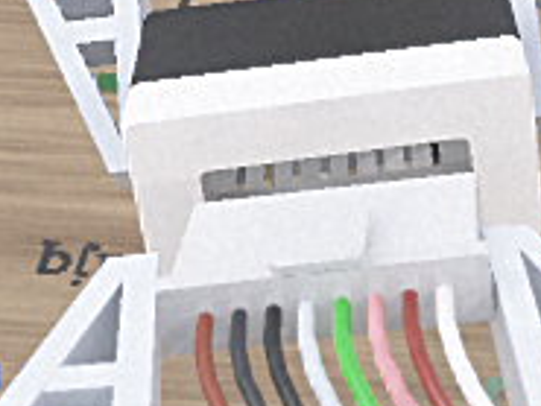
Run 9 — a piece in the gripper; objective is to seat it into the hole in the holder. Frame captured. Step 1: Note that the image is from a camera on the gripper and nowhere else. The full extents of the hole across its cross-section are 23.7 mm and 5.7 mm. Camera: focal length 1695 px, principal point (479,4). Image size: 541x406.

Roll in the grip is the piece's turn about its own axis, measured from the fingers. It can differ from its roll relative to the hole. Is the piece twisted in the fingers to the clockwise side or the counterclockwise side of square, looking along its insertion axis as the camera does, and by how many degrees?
the counterclockwise side, 6 degrees
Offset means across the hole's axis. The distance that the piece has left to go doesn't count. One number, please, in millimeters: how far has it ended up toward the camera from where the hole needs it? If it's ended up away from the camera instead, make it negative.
+4 mm
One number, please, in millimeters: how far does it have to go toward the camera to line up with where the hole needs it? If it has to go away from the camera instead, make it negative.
-4 mm
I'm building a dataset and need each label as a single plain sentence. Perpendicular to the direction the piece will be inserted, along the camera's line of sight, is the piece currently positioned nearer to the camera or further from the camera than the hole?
It is positioned nearer to the camera.
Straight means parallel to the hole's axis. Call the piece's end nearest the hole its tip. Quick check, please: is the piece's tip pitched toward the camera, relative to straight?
No
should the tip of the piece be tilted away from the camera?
no
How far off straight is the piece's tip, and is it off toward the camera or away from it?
4°, away from the camera
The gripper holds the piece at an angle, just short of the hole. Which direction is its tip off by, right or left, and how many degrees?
Right, 5 degrees
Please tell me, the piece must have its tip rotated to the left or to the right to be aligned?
To the left.
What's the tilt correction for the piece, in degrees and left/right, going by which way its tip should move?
5° left
